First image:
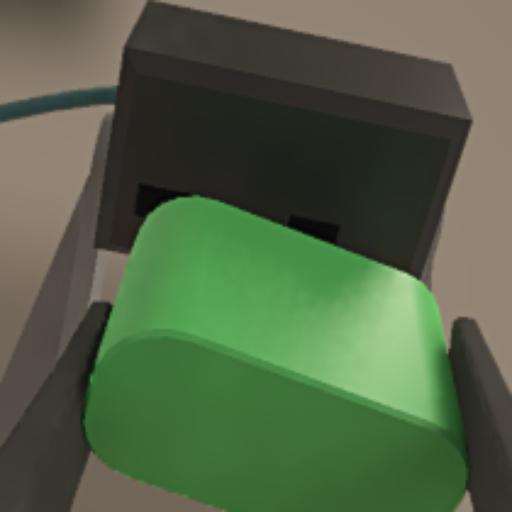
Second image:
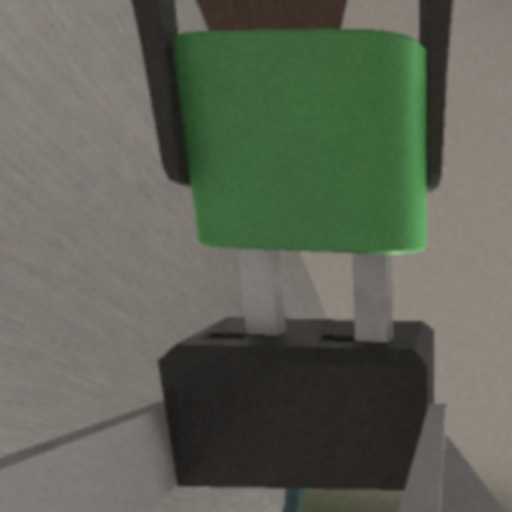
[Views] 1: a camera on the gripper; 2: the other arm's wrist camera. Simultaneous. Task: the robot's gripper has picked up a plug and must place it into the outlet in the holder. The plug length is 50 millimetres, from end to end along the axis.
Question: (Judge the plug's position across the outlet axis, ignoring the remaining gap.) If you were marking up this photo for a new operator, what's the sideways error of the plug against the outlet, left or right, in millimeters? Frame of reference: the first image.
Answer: Right, 7 mm
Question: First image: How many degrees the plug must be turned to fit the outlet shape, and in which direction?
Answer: 10° counterclockwise
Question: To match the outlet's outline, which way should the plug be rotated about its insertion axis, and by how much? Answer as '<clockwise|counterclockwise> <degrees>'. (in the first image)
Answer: counterclockwise 10
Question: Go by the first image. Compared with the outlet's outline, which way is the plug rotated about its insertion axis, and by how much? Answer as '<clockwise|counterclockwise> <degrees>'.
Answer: clockwise 10
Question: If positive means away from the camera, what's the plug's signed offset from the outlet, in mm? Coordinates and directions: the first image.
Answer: +2 mm
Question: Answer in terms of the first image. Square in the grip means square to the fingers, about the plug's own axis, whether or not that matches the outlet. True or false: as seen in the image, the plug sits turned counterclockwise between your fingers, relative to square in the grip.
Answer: False
